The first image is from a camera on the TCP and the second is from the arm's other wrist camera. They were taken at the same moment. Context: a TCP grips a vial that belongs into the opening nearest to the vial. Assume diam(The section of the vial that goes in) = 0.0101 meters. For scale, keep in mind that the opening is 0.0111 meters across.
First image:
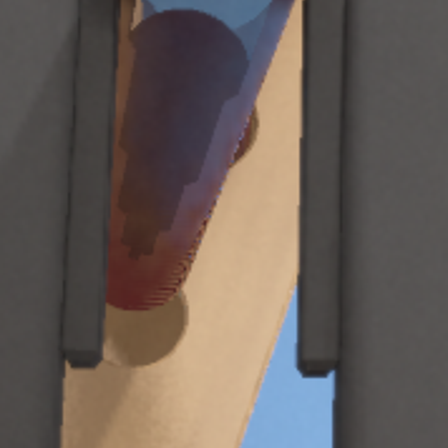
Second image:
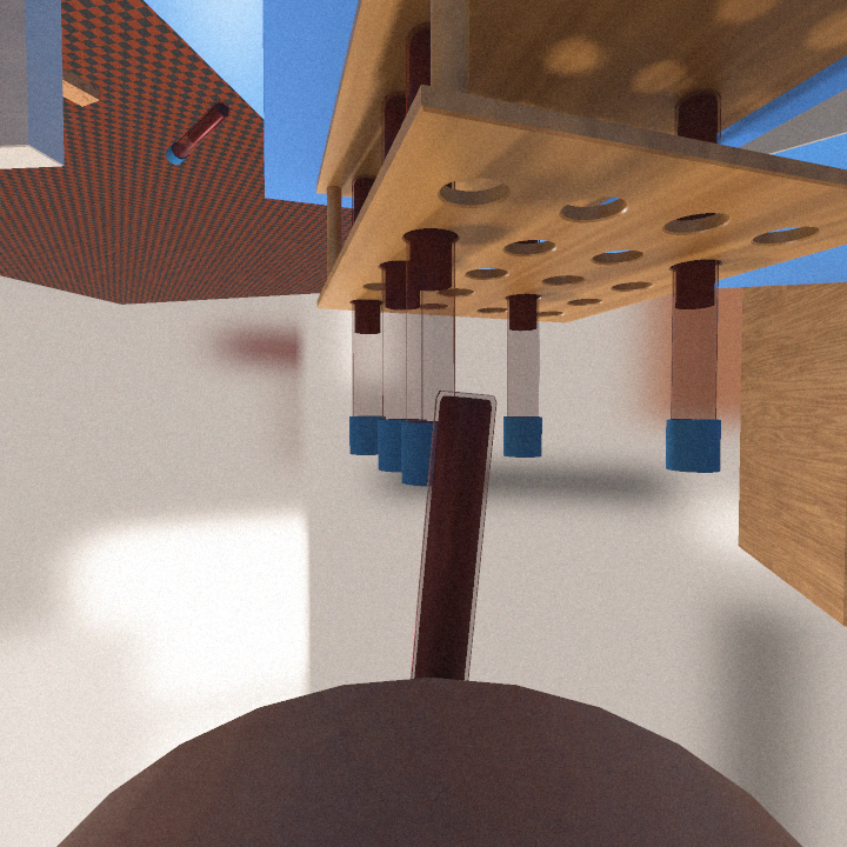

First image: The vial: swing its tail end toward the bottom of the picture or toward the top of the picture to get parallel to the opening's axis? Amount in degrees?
down, 3°

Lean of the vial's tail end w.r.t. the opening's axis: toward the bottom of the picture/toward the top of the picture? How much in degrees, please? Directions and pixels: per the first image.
up, 3°

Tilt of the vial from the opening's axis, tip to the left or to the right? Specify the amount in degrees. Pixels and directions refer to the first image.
left, 5°

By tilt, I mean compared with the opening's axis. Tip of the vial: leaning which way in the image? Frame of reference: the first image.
Left

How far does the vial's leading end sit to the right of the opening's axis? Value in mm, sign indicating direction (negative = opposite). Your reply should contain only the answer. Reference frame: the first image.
1
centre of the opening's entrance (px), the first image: (133, 314)
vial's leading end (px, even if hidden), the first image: (134, 258)
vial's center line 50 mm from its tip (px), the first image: (184, 69)
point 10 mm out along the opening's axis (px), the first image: (130, 298)
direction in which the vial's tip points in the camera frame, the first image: [-0.08, 0.37, 0.92]
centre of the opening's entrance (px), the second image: (473, 194)
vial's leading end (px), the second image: (466, 393)
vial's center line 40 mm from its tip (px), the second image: (444, 627)
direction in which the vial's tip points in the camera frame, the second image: [0.09, -0.99, -0.08]
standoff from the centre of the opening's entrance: 32 mm
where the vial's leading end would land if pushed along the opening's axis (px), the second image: (467, 193)
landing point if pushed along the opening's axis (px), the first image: (143, 317)
